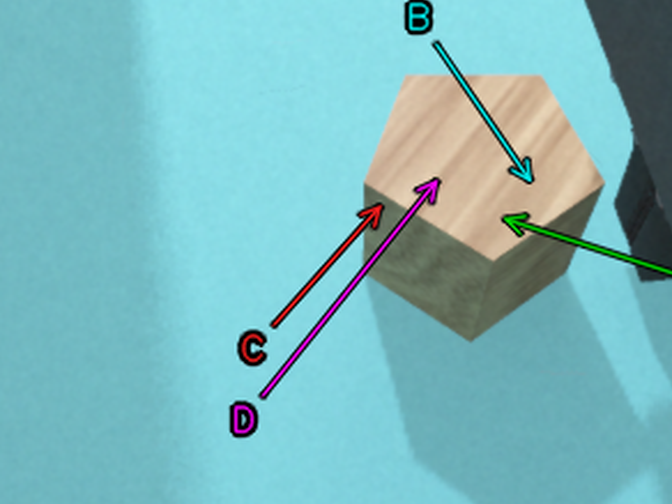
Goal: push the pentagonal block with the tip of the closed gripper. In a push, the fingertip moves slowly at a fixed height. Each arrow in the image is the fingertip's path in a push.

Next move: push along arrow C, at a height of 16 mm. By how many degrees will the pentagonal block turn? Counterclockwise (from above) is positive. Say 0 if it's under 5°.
-36
